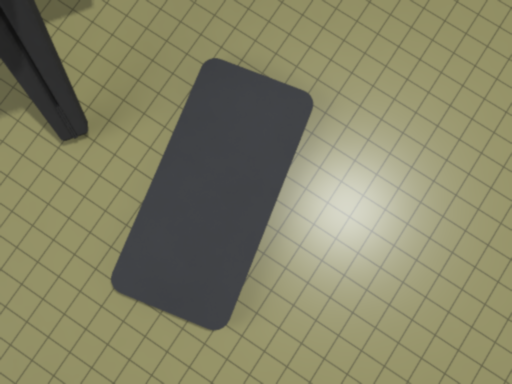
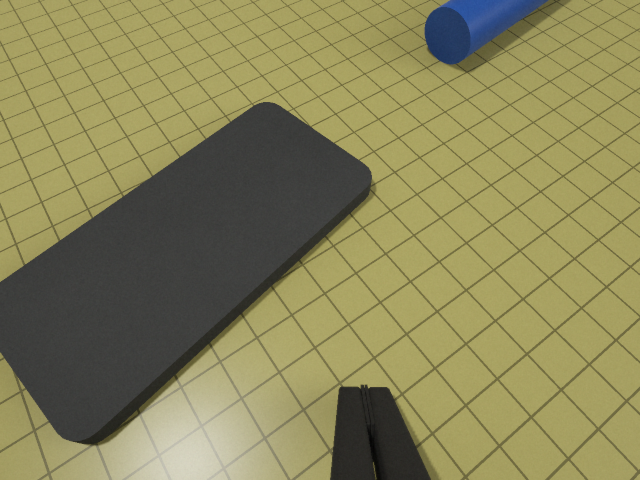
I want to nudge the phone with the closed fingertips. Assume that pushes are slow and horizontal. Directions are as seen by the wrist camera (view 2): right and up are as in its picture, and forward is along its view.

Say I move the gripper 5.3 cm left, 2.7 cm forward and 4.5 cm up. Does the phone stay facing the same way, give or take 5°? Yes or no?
Yes

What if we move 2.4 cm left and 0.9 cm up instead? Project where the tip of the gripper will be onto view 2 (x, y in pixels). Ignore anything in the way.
(287, 374)

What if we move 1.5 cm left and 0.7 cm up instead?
(317, 379)
